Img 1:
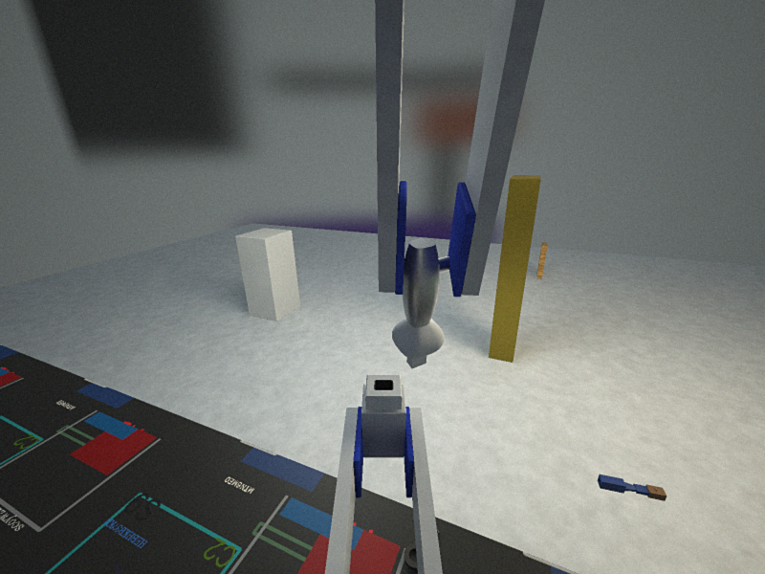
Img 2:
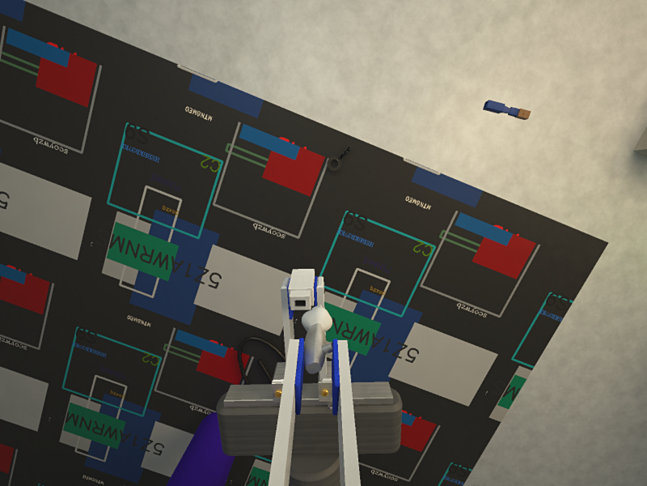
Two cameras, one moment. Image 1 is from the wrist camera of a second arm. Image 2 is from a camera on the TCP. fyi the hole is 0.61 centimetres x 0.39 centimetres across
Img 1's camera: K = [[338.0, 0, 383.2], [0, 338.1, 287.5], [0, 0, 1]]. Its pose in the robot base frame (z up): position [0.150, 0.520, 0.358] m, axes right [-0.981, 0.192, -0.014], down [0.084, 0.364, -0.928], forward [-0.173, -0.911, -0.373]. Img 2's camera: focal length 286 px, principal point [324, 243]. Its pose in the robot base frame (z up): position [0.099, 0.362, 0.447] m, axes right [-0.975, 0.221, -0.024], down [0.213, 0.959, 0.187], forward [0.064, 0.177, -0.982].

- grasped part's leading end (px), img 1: [416, 362]
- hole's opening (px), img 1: [383, 385]
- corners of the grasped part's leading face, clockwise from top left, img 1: [406, 362], [420, 356], [426, 363], [411, 369]
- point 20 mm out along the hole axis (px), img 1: [383, 341]
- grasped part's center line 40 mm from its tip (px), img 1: [421, 258]
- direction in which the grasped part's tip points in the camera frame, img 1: [0.02, 0.84, 0.54]
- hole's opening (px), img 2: [300, 303]
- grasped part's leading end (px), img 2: [317, 308]
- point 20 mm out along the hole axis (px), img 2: [297, 324]
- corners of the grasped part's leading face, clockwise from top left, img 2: [312, 307], [320, 304], [323, 308], [315, 312]
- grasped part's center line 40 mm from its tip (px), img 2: [314, 360]
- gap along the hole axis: 8.7 mm
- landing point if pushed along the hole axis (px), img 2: [318, 300]
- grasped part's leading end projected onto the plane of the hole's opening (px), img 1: [415, 380]
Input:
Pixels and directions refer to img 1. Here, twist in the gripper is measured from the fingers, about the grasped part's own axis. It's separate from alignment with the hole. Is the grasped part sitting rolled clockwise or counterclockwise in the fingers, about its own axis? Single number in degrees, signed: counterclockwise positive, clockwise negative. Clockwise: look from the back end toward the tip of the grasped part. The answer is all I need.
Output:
30
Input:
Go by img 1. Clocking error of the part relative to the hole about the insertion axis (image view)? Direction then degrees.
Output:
CCW 26 deg
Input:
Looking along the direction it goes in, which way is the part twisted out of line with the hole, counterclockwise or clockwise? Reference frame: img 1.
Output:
It's twisted 26° counterclockwise out of line.
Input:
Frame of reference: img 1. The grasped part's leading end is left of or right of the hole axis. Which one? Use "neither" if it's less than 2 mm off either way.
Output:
right
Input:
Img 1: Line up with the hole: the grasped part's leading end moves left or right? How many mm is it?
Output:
left, 11.0 mm
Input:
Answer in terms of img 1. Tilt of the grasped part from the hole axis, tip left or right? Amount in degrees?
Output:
right, 1°
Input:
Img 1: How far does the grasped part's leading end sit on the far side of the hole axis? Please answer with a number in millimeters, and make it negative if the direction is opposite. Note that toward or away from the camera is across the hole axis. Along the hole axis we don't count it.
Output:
2.8
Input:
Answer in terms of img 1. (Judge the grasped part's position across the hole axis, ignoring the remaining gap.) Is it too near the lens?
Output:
No
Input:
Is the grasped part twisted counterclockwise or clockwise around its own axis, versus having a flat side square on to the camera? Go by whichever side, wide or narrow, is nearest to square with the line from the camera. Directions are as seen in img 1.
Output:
counterclockwise
